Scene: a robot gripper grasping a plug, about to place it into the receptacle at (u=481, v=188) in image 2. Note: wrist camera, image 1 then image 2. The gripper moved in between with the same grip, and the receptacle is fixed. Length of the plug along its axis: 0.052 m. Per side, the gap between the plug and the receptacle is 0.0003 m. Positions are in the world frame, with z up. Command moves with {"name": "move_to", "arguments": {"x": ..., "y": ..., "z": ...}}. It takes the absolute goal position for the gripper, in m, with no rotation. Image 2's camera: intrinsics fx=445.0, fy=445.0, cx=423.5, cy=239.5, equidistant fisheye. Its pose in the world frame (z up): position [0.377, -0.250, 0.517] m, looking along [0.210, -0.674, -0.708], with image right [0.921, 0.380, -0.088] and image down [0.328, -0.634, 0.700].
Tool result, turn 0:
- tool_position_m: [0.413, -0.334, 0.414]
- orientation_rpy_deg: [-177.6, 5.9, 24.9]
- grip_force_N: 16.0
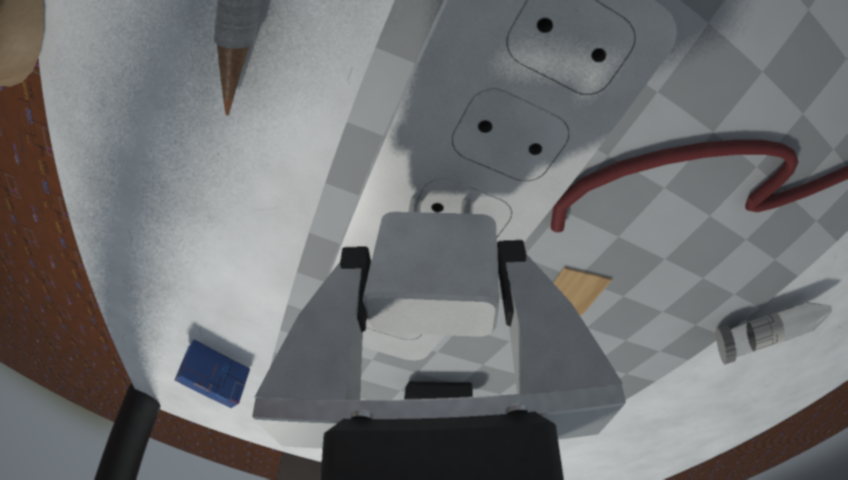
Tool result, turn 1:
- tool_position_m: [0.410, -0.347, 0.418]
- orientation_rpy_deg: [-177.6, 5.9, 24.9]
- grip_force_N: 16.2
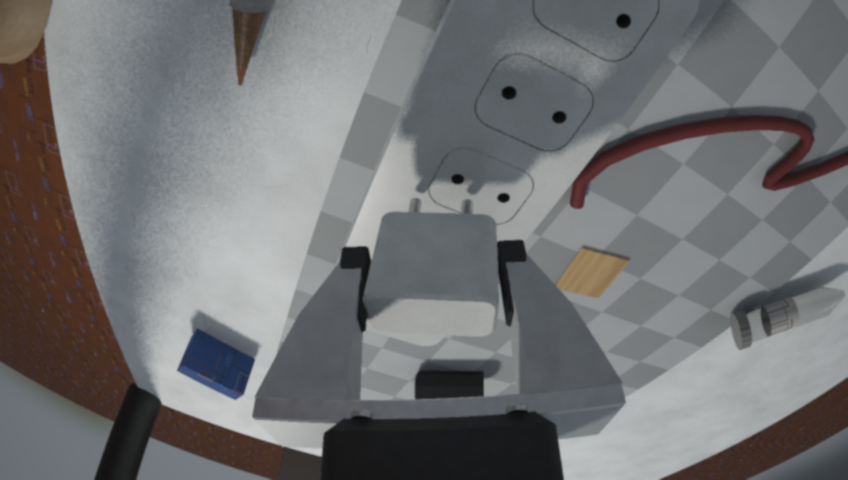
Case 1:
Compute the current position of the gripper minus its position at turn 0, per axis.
[-0.003, -0.013, 0.004]
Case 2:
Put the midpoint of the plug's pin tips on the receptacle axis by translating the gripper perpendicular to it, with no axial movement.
{"name": "move_to", "arguments": {"x": 0.421, "y": -0.337, "z": 0.418}}
